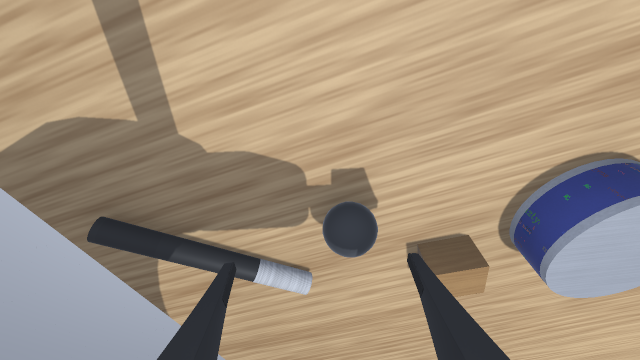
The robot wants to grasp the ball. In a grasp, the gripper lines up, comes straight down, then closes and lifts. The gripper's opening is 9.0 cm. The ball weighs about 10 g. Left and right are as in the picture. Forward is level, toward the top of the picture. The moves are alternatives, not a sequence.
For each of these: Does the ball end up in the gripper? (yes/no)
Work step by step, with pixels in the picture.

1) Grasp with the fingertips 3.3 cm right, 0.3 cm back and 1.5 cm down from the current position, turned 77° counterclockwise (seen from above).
Open fingertips: (356, 287) and (405, 179)
Their height above the table: 2.3 cm
Way in: clear.
The fingers overlap it by 0.3 cm from their tips.
They only catch its edge, so the first finger pushes it aside.
Answer: no

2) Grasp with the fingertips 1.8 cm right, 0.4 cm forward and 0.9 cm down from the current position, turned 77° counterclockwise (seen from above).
Open fingertips: (335, 290) and (379, 174)
Their height above the table: 2.9 cm
Way in: clear.
The fingers overlap it by 0.3 cm from their tips.
They meet a corner or a slope.
That's too steep for friction to hold.
Answer: no

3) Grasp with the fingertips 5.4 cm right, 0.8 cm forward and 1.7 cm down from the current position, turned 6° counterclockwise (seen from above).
Open fingertips: (336, 233) and (498, 214)
Their height above the table: 2.1 cm
Way in: a finger hits the ball at (338, 249).
Answer: no
